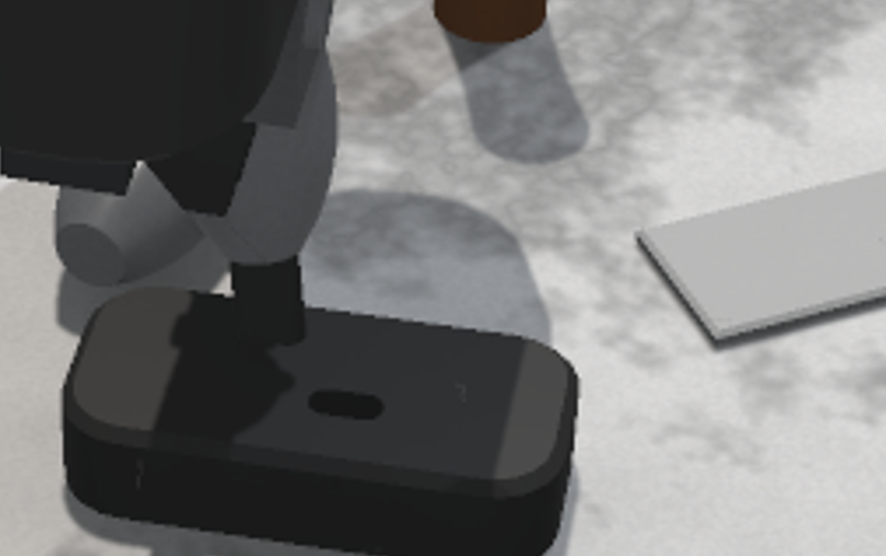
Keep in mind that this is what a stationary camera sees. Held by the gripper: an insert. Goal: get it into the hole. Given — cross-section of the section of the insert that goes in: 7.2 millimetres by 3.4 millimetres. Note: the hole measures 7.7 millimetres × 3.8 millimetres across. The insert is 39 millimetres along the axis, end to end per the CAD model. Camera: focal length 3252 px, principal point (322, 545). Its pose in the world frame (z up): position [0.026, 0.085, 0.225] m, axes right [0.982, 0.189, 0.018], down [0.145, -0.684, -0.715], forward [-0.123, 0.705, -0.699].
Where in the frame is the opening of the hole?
(345, 404)
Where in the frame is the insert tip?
(272, 336)
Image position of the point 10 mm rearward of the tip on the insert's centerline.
(262, 245)
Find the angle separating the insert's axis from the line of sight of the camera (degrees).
62
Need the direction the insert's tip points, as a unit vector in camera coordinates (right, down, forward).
[0.09, 0.85, 0.52]
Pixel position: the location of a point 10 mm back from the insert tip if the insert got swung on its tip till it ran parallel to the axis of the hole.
(272, 257)
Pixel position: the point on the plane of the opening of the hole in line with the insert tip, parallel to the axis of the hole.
(271, 368)
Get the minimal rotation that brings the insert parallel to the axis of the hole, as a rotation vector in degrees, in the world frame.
[11, 8, 0]
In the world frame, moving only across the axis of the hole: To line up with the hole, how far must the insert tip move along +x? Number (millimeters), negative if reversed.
8.2
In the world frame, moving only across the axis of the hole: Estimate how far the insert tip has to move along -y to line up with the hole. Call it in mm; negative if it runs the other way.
3.8
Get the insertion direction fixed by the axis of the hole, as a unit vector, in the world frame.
[0.00, 0.00, -1.00]
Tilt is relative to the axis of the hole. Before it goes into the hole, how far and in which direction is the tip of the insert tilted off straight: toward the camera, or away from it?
13° toward the camera
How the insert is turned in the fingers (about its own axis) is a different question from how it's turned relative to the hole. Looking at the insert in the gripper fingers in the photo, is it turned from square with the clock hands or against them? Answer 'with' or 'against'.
with
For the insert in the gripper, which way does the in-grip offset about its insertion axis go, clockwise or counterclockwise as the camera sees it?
clockwise
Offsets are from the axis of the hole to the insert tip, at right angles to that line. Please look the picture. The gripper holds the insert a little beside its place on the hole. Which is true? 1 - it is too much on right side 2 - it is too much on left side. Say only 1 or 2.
2
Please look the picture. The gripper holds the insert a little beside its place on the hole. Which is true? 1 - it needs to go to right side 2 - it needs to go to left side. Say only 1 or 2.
1
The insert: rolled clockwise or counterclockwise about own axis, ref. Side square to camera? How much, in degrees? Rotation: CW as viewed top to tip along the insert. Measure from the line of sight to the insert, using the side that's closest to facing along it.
25° clockwise
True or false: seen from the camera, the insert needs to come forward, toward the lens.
True
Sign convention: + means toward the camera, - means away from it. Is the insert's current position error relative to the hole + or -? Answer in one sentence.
The error is -.
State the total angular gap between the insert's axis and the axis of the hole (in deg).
14
